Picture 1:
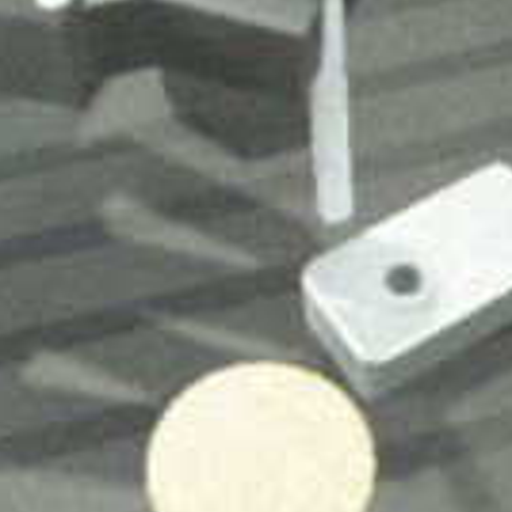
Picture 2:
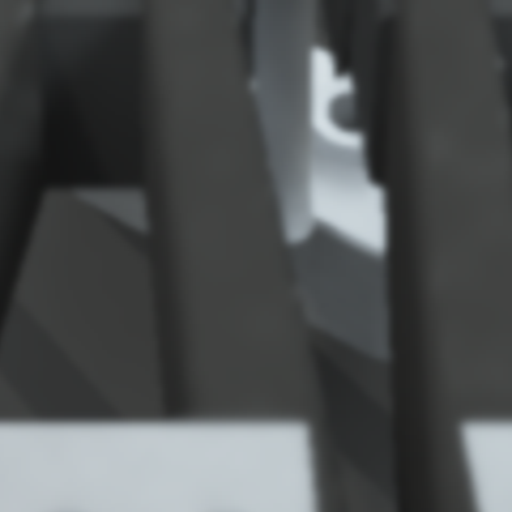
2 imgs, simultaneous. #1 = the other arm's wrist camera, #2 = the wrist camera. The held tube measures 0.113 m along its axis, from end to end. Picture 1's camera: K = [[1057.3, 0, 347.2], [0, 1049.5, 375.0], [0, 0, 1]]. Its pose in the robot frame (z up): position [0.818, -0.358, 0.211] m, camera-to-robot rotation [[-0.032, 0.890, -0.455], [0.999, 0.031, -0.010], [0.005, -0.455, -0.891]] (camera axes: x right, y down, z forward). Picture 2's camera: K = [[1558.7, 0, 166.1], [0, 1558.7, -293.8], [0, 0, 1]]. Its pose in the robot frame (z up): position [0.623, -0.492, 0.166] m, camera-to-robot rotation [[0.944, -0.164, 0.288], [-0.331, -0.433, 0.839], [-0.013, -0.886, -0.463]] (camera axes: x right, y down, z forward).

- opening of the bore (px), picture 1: [403, 279]
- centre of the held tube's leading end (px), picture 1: [335, 209]
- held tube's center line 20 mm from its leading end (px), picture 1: [331, 146]
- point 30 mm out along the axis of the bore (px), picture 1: [412, 193]
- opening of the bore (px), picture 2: [357, 112]
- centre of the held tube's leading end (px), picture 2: [285, 219]
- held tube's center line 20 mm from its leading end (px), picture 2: [283, 100]
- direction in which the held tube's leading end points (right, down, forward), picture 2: [0.05, 0.86, 0.51]
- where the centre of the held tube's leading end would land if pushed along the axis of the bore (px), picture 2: [285, 225]
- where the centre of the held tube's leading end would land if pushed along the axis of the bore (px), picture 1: [335, 212]
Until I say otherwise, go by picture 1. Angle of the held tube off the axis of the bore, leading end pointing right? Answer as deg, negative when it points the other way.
3
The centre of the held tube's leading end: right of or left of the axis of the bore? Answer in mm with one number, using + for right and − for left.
-15.3
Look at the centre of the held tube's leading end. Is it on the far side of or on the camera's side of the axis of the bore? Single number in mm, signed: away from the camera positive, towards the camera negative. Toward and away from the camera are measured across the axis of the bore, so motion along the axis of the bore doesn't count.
16.7
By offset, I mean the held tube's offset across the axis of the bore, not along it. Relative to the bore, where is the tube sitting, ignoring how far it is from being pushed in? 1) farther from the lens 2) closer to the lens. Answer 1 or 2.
1
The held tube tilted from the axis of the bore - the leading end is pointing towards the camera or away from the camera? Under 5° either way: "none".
none
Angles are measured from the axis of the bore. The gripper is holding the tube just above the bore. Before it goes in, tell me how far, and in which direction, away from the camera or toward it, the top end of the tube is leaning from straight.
3 degrees, away from the camera
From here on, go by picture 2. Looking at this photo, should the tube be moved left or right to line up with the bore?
It should be moved right.
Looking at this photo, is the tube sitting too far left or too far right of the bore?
It's sitting too far left.
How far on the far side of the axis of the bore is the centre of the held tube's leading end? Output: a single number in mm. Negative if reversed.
-21.0
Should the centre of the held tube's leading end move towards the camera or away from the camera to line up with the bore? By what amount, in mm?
21.0 mm away
